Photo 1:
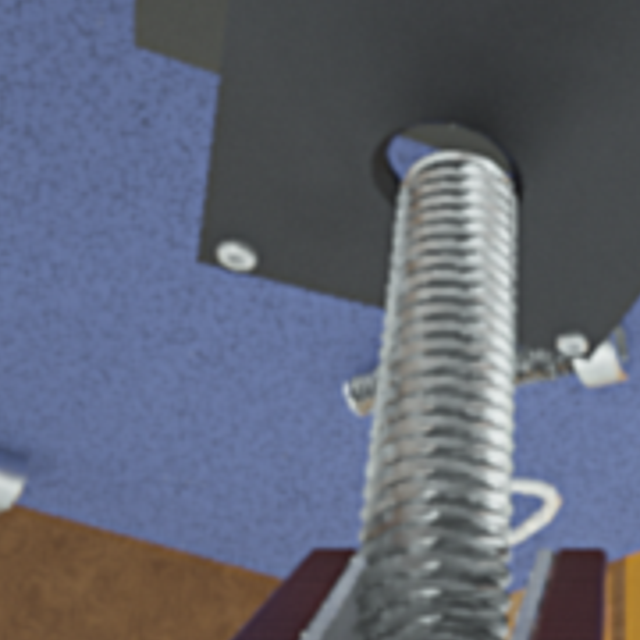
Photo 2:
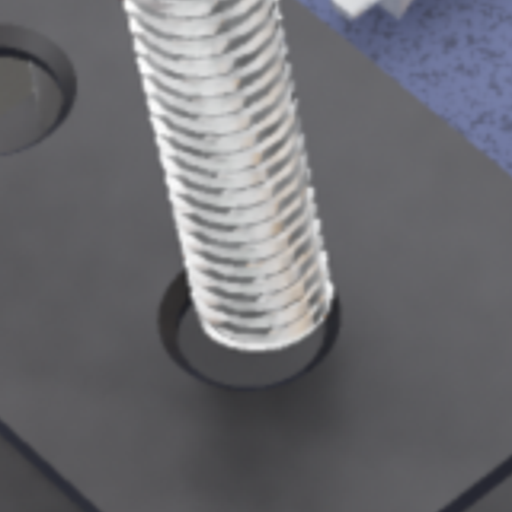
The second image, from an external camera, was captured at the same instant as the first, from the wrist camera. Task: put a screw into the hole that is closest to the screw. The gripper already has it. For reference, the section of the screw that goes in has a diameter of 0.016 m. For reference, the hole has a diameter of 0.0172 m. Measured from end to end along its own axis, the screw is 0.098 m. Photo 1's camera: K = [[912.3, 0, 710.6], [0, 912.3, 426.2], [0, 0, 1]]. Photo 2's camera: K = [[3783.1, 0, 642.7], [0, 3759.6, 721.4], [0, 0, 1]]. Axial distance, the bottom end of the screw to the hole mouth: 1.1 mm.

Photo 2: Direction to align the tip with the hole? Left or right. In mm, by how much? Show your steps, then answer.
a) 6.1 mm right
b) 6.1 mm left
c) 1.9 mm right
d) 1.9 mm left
Tip at (265, 305), hole at (249, 317)
Gap along the axis ≈ 1.1 mm
Pushed straight in, it lands at (265, 311)
Its miss has a component of 16.6 px right
Scale that way ≈ 8.72 px/mm
Offset = 16.6 / 8.72 = 1.9 mm
Answer: d
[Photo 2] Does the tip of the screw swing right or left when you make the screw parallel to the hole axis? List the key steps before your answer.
Tip at (265, 305)
30 mm back along its center line: (226, 117)
If it were straight, that would be at (248, 136)
The difference has a component of 20.6 px left
At about 9.27 px/mm, that's 20.6 / 9.27 = 2.2 mm
Its back end leans asin(2.2 / 30) = 4° that way, so its tip points right
Answer: Left
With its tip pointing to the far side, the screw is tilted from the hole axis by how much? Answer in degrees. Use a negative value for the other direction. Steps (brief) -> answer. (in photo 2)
If it were straight, the screw would be seen about 38° from end-on
It's seen about 44° from end-on
Its back end leans 44 - 38 = 6° to the far side, so its tip points to the near side
Answer: -6
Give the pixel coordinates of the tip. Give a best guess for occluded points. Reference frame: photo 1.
(459, 193)
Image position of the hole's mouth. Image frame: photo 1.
(448, 180)
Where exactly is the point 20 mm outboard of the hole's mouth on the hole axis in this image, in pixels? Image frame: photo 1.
(435, 292)
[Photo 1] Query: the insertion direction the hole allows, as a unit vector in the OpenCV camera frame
[-0.05, -0.87, 0.49]
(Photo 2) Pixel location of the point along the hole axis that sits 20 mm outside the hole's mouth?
(238, 207)
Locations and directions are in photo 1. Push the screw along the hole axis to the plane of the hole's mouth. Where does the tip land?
(460, 187)
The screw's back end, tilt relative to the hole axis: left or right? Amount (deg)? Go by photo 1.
2 degrees right
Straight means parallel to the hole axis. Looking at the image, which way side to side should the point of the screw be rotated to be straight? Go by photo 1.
Right
